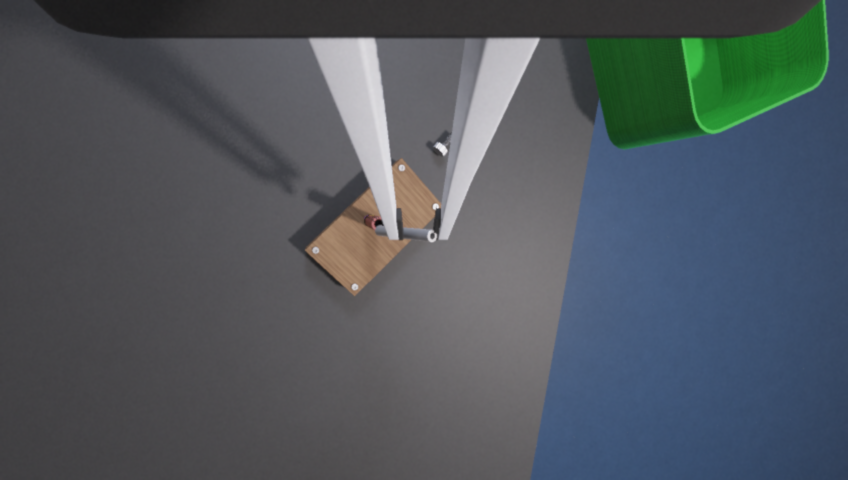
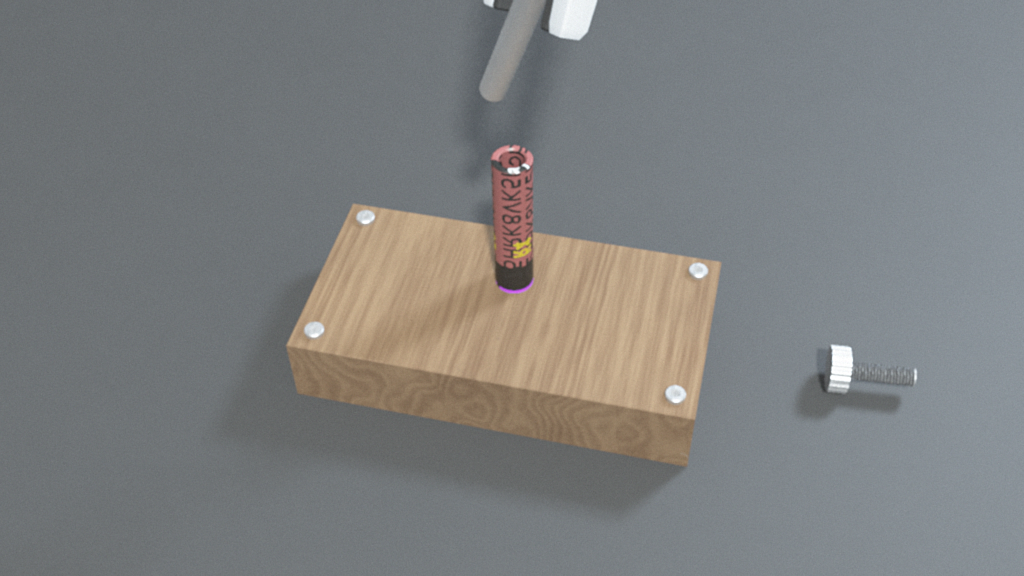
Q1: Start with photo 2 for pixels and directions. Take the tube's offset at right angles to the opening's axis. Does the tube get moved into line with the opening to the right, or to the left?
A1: right
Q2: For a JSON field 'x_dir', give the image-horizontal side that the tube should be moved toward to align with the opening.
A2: right
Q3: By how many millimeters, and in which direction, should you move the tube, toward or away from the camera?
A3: 1 mm toward the camera
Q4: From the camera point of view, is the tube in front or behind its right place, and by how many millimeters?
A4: Behind, 1 mm
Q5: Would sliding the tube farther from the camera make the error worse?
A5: Yes
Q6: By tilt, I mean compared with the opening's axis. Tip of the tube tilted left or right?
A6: Left
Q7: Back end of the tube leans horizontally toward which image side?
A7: Right
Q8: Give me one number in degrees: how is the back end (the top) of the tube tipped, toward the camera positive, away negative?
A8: +21°
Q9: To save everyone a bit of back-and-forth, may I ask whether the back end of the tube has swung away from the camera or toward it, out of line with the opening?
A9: Toward
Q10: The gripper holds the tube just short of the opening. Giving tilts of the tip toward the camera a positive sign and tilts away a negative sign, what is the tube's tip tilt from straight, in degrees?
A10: -21°
